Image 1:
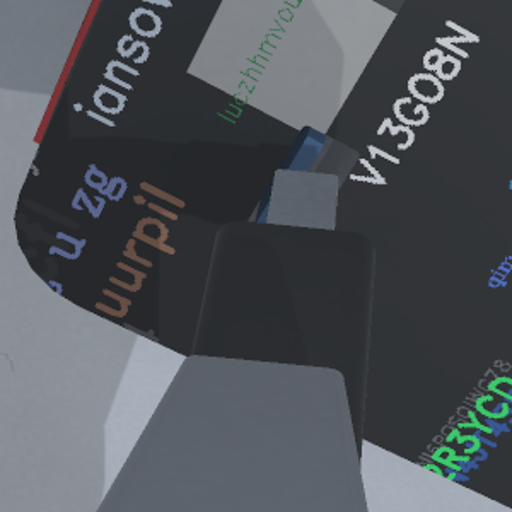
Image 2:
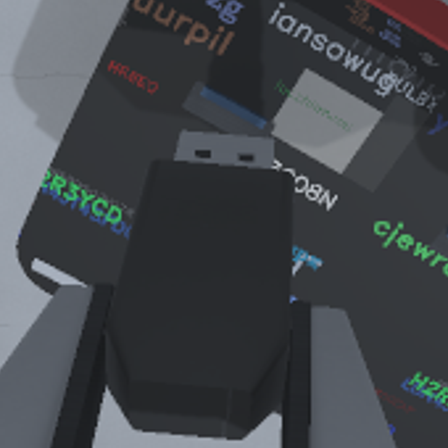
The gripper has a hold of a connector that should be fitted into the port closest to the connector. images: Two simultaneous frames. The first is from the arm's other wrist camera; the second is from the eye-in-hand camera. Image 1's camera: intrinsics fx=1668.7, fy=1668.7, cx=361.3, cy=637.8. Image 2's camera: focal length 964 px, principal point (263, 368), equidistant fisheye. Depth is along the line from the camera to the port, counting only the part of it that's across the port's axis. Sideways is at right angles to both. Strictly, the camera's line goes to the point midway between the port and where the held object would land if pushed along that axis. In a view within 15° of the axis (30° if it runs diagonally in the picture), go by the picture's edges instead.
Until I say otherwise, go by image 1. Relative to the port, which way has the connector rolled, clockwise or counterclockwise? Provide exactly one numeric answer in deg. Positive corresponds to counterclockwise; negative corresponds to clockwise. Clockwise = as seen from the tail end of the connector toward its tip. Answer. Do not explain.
23.3
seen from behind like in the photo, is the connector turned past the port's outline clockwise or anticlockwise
anticlockwise
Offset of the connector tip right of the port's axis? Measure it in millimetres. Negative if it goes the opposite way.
1
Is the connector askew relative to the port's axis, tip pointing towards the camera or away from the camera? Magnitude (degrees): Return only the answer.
away, 7.4°
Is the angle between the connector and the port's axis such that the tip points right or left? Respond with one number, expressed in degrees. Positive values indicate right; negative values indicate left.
-2.3
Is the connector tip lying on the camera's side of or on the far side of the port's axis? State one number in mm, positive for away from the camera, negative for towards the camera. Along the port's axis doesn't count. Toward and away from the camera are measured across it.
-1
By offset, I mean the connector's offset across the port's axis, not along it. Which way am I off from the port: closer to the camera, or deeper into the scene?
Closer to the camera.
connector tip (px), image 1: (302, 246)
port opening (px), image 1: (296, 198)
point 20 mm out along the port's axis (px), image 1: (257, 371)
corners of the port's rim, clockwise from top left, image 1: (304, 123), (361, 153), (289, 268), (235, 241)
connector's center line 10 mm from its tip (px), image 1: (292, 320)
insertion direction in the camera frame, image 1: [0.11, -0.76, 0.65]
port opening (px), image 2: (229, 115)
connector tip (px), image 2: (226, 148)
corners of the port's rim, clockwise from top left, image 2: (197, 79), (277, 124), (260, 150), (181, 107)
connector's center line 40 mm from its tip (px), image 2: (196, 358)
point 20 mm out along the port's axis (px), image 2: (196, 183)
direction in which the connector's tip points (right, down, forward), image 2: [0.04, -0.68, 0.73]
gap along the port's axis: 7 mm
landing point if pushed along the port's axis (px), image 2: (237, 125)
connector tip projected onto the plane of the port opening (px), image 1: (314, 187)
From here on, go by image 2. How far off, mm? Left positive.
-2 mm
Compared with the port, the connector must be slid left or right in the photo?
Left
